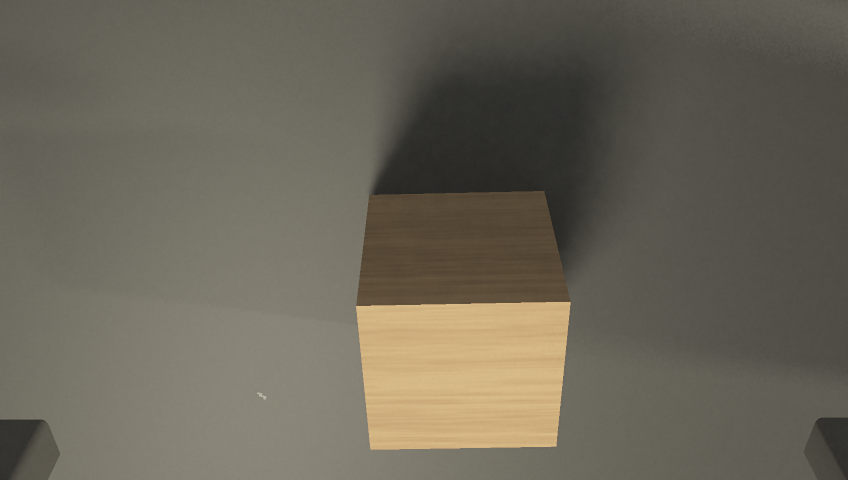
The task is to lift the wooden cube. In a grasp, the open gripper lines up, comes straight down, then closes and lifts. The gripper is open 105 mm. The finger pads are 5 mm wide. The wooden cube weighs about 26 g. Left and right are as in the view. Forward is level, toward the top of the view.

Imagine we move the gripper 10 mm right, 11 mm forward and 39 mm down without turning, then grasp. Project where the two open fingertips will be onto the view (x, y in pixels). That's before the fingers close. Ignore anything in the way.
[185, 218] and [793, 215]

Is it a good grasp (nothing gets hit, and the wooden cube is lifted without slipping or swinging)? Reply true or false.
false

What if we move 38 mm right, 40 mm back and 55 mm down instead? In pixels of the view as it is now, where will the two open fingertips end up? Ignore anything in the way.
[363, 368] and [827, 366]

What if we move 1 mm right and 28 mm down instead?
[124, 307] and [744, 305]
